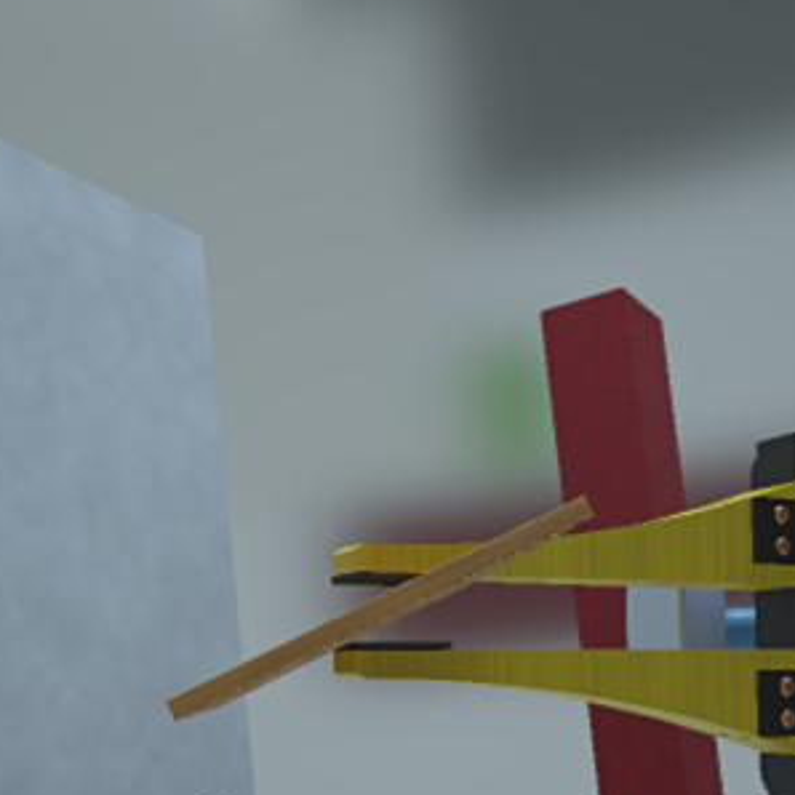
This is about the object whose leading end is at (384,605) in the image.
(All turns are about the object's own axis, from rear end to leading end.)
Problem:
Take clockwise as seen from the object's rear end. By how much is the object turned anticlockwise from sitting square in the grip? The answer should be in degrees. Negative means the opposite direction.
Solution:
-26
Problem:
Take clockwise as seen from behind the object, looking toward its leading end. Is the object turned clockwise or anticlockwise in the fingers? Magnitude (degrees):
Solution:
26° clockwise
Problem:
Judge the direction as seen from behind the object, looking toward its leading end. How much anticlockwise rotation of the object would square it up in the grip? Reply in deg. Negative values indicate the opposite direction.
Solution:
26
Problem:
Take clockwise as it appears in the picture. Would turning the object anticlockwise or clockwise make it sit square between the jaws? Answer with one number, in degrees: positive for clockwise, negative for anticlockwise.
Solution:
26
